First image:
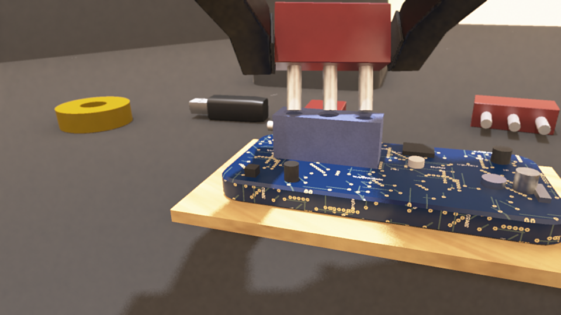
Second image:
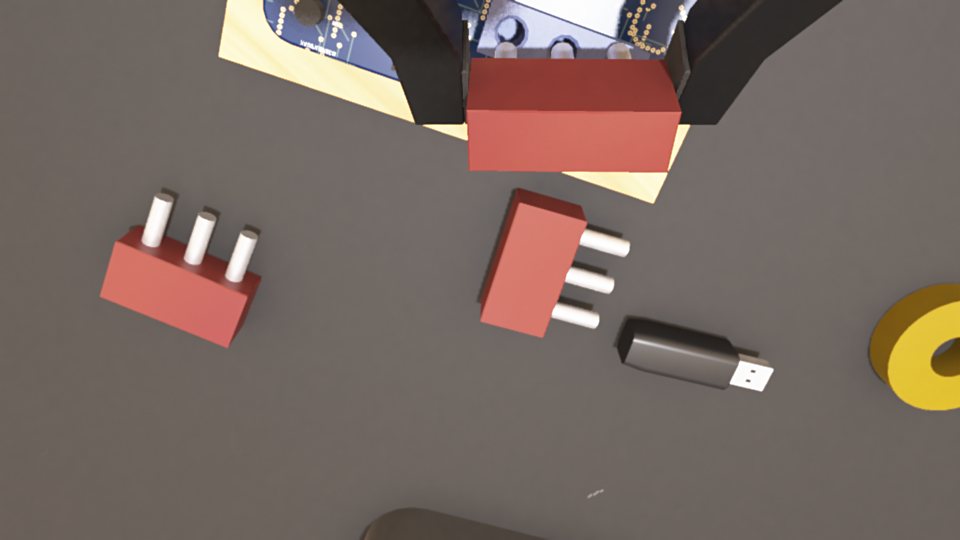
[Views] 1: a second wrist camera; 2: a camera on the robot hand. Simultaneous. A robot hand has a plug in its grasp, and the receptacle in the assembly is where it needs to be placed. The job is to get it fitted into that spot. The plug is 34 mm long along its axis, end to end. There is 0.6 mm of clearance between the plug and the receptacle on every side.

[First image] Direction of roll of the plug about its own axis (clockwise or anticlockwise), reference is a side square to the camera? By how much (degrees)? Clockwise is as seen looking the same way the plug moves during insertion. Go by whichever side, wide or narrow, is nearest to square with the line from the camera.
Anticlockwise, 7°
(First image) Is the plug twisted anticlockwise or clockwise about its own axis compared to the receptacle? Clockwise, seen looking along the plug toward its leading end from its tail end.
Anticlockwise
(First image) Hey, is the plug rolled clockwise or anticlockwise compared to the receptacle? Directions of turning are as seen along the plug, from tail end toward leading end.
Anticlockwise
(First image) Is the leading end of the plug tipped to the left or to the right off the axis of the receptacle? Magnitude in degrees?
Right, 1°
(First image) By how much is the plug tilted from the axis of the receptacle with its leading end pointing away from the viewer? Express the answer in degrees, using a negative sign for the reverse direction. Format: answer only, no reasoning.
-21
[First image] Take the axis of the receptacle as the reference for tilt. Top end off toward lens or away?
away
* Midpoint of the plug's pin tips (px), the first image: (329,110)
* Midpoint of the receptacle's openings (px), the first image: (328,114)
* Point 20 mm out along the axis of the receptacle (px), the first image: (329,53)
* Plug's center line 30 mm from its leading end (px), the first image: (330,20)
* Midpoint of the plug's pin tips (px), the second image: (562,52)
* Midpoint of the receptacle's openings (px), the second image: (563,52)
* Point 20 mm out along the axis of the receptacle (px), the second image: (573,65)
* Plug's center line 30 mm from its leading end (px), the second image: (569,132)
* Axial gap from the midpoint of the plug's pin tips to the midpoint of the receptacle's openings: 1.3 mm
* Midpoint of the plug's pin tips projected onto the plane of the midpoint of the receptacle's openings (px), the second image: (561,52)
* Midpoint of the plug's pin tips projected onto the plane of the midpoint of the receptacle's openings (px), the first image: (329,114)
